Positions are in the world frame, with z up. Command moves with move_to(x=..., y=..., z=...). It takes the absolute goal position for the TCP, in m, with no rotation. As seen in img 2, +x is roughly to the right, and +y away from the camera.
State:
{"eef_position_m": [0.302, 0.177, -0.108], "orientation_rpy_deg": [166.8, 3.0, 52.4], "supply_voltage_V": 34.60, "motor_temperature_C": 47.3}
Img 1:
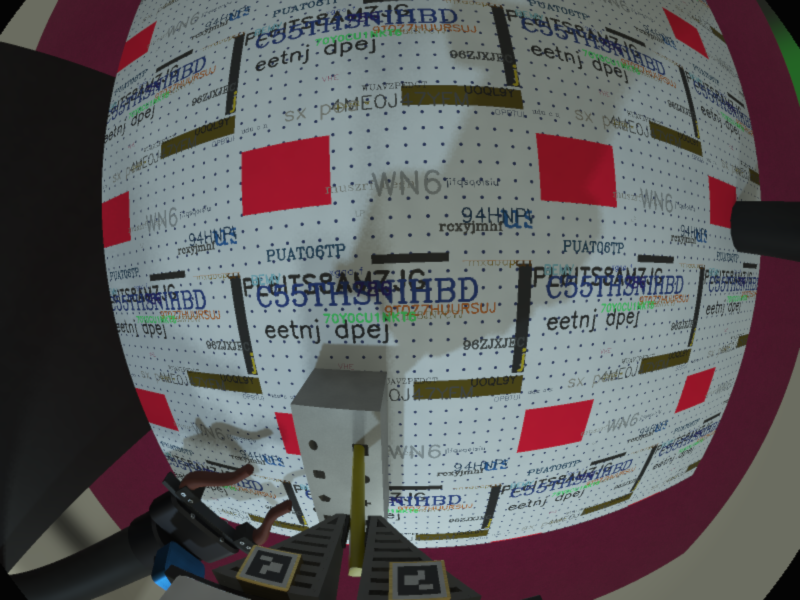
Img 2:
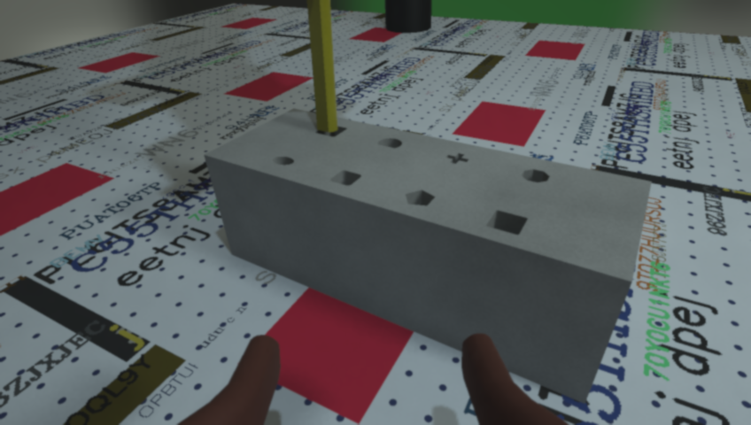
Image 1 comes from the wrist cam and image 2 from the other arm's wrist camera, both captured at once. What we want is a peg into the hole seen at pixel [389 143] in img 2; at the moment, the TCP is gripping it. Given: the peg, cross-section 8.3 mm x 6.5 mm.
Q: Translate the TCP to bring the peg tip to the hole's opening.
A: move_to(x=0.325, y=0.161, z=-0.109)
